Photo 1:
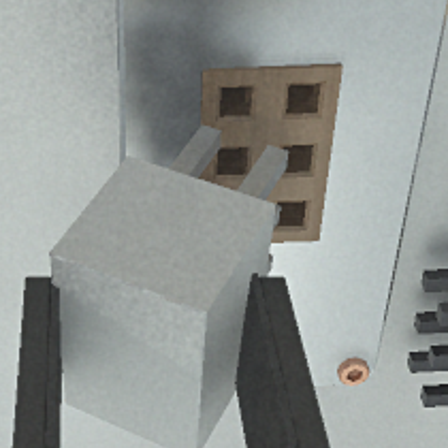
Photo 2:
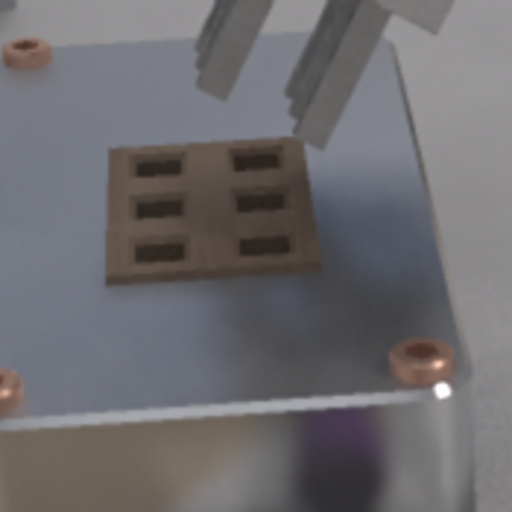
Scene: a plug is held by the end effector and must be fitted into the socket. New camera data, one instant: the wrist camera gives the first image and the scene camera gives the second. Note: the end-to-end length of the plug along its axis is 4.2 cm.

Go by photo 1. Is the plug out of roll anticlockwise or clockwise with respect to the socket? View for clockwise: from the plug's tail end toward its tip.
Clockwise
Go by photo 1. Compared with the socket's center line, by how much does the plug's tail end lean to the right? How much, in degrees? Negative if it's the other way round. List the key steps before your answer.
Tip at (238, 200)
30 mm back along its center line: (161, 313)
If it were straight, that would be at (262, 302)
The difference has a component of 101.8 px to the left
At about 6.4 px/mm, that's 101.8 / 6.4 = 15.9 mm
Its tail end leans asin(15.9 / 30) = 32° that way, so its tip points to the right
So: -32
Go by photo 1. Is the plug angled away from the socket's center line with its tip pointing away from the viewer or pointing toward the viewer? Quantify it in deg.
Toward, 1°
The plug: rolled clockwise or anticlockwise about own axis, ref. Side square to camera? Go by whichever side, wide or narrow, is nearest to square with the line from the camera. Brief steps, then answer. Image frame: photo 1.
Across its tip, its midline runs from (198, 187) to (279, 213)
Square to the camera, that would run from (201, 175) to (275, 224)
So it's rolled about 21° anticlockwise
So: Anticlockwise
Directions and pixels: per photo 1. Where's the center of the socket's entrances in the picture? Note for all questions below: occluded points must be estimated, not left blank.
(264, 162)
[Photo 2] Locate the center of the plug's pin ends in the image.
(255, 96)
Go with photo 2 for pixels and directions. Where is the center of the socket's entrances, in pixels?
(209, 202)
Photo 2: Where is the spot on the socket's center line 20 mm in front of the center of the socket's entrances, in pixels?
(195, 38)
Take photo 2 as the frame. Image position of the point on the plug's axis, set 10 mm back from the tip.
(294, 17)
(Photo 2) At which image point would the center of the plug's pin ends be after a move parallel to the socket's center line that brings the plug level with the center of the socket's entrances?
(263, 197)
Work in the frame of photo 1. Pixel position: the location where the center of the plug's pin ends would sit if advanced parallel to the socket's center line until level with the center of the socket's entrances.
(230, 164)
